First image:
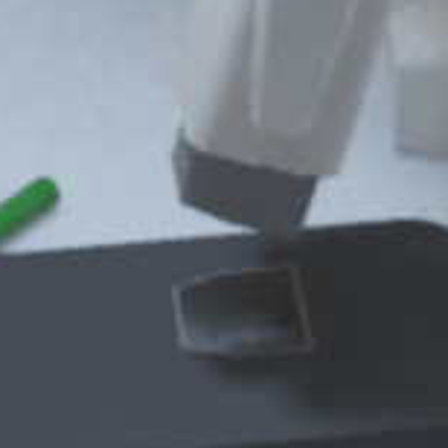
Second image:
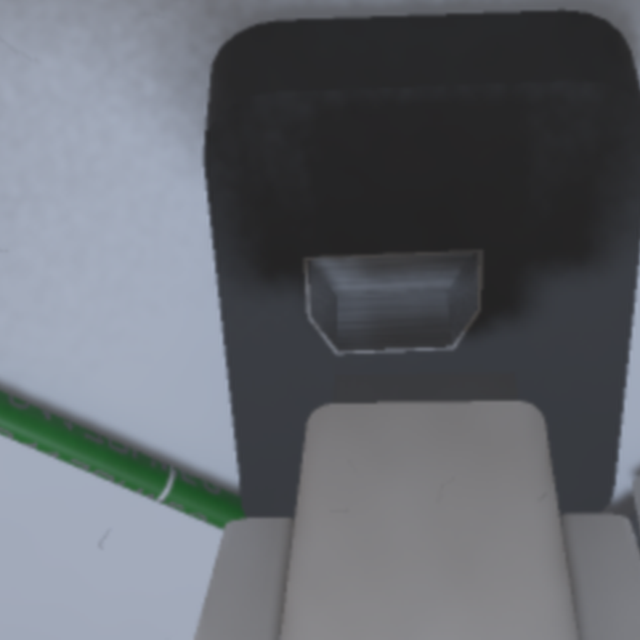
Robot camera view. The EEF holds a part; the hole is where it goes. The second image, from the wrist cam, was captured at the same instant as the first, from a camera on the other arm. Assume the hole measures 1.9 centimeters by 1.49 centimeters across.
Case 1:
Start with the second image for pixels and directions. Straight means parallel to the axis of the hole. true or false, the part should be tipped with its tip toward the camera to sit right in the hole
true

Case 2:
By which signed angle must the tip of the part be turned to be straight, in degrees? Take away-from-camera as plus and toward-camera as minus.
-19°

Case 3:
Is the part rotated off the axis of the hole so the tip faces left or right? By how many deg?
Right, 2°

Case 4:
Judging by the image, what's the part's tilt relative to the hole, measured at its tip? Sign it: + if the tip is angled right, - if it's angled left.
2°

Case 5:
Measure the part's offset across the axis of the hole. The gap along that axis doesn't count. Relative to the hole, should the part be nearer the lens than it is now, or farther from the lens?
Nearer

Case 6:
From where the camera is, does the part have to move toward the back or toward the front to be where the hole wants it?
front

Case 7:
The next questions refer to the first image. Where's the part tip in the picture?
(231, 193)

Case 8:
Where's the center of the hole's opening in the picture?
(240, 312)

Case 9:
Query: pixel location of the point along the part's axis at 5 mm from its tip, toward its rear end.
(243, 156)

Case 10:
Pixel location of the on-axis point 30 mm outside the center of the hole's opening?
(230, 94)

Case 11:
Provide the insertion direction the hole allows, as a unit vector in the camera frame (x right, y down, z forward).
[0.04, 0.92, 0.39]

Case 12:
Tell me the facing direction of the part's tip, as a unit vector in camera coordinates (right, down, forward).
[-0.28, 0.91, 0.30]

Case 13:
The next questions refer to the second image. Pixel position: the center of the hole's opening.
(394, 303)

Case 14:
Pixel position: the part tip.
(425, 434)

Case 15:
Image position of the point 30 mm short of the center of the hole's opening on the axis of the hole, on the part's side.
(406, 529)

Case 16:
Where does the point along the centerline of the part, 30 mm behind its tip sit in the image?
(428, 626)

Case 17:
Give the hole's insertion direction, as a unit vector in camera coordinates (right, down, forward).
[-0.05, -0.57, 0.82]

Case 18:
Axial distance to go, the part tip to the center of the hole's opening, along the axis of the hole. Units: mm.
18.2 mm

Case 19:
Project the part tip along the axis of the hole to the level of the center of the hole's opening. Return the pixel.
(416, 306)

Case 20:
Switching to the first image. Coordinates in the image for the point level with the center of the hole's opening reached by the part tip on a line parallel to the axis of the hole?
(238, 323)

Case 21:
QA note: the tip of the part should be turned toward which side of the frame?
Right
